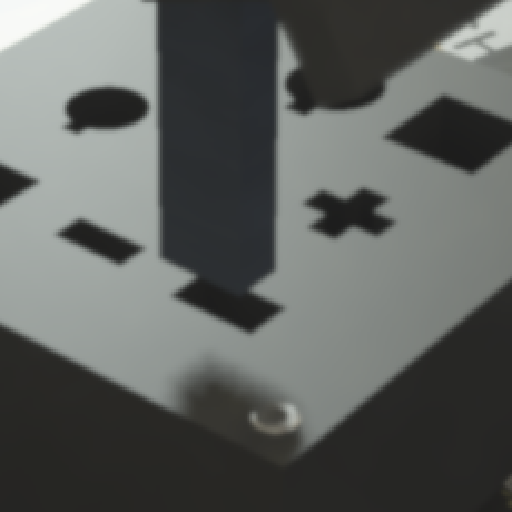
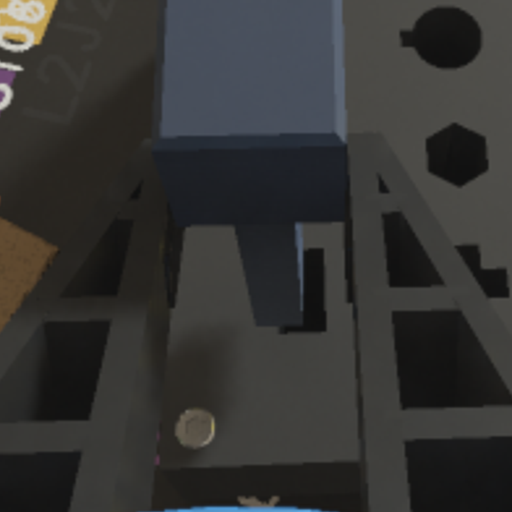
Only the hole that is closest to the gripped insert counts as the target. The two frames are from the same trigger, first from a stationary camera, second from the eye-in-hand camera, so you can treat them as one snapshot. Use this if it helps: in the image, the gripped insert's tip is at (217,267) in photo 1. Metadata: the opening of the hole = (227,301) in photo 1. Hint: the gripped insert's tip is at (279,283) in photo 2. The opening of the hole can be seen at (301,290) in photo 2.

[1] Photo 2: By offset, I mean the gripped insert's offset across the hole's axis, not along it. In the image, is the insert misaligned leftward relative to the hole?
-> Yes

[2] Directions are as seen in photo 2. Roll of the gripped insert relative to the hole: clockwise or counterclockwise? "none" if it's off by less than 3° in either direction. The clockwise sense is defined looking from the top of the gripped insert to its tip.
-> none
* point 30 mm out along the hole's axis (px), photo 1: (228,108)
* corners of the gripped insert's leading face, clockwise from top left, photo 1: (164,261), (196,239), (270,274), (239,296)
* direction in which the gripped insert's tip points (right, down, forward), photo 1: [-0.02, 0.87, 0.49]
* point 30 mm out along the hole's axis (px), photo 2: (297,232)
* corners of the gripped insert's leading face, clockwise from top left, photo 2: (259,244), (299,243), (300,323), (258,324)
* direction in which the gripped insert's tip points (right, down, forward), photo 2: [-0.02, 0.49, 0.87]
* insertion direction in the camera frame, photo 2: [-0.02, 0.49, 0.87]
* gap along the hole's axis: 7.7 mm
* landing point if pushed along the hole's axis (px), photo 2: (281,296)
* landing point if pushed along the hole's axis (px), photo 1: (217,316)
